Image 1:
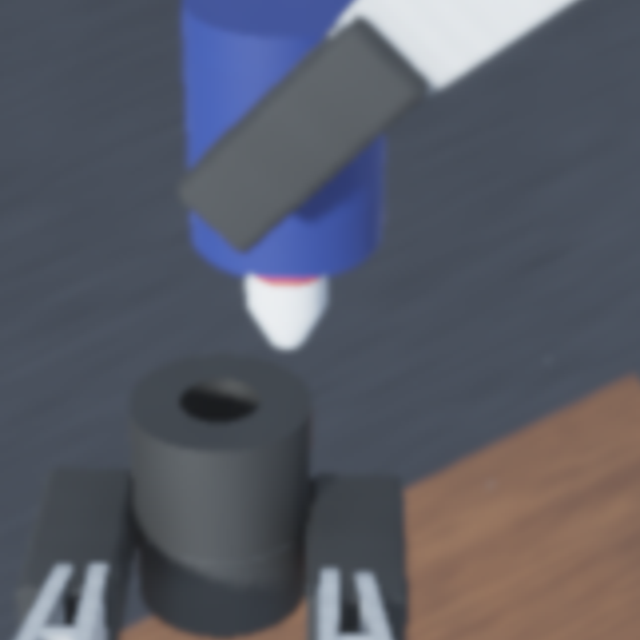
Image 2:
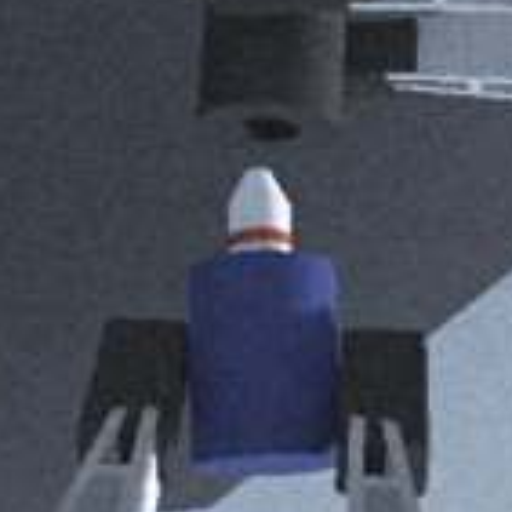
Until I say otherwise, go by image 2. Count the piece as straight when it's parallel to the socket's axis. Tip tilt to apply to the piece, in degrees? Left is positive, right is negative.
-5°
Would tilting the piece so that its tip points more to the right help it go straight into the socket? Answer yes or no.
yes
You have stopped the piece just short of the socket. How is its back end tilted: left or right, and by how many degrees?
Right, 5°
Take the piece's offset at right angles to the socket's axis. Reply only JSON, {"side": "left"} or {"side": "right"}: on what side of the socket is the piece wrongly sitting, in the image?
{"side": "left"}
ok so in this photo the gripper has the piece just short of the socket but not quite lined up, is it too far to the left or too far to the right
too far to the left
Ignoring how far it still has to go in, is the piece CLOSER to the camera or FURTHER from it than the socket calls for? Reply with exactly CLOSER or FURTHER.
CLOSER
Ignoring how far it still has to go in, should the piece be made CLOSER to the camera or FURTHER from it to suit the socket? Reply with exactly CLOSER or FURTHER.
FURTHER
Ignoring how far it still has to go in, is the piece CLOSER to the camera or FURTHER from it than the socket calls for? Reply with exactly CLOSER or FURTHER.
CLOSER
